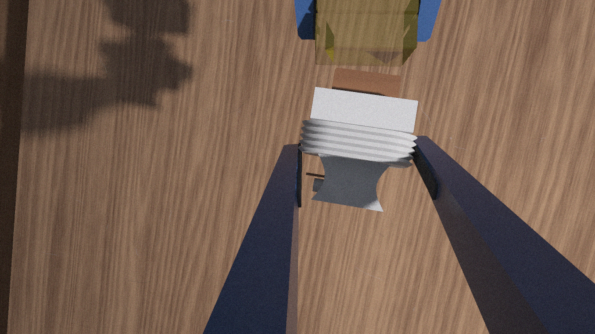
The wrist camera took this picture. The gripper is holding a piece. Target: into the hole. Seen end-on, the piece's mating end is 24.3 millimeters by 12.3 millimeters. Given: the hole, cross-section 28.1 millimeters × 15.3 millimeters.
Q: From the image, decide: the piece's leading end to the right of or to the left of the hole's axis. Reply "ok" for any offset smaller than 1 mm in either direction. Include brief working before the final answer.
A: Leading end at (366, 76), hole at (361, 57)
Gap along the axis ≈ 6.8 mm
Pushed straight in, it lands at (367, 58)
Its miss has a component of 5.6 px to the right
Scale that way ≈ 2.66 px/mm
Offset = 5.6 / 2.66 = 2.1 mm
Answer: Right
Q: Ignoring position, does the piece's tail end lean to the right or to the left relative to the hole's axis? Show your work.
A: Leading end at (366, 76)
30 mm back along its center line: (354, 153)
If it were straight, that would be at (363, 154)
The difference has a component of 9.3 px to the left
At about 2.66 px/mm, that's 9.3 / 2.66 = 3.5 mm
Its tail end leans asin(3.5 / 30) = 7° that way, so its leading end points to the right
Answer: Left
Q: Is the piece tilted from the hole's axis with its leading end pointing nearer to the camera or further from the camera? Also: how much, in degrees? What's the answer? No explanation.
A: Further, 2°
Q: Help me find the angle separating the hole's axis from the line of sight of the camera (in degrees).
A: 73°
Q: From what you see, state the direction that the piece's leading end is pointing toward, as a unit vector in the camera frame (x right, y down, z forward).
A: [0.16, -0.99, 0.02]
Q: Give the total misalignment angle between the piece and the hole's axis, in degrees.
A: 7°
